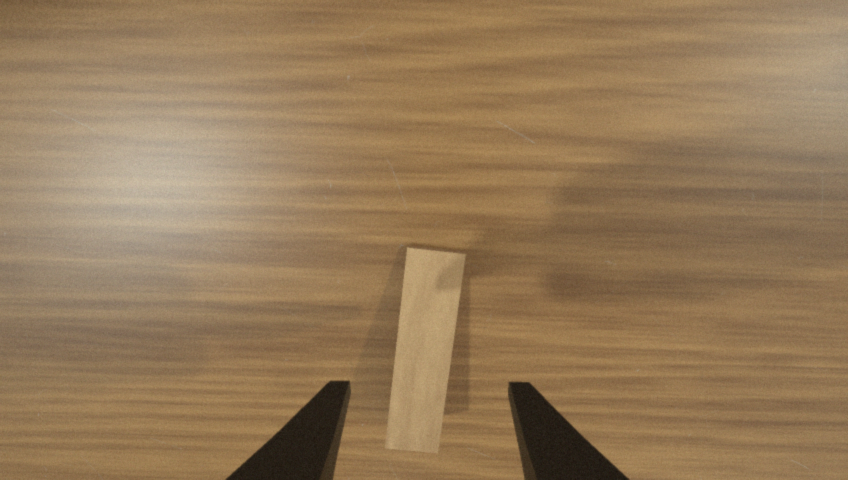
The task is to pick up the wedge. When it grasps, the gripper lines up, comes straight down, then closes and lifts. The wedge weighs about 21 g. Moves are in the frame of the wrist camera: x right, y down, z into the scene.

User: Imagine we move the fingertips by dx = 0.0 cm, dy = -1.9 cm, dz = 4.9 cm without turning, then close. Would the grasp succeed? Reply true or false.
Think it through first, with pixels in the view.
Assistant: Open fingertips: [368, 310] and [487, 310]
Their height above the table: 0.5 cm
Way in: clear.
The fingers overlap it by 0.6 cm from their tips.
Width at the pads: 2.6 cm
Once gripped, the pads press on it about 5° from head-on.
Weight: about 21 g
Center of mass: [420, 370], 3.2 cm horizontally from the middle of where it's gripped
The pads can hold that.
Answer: true
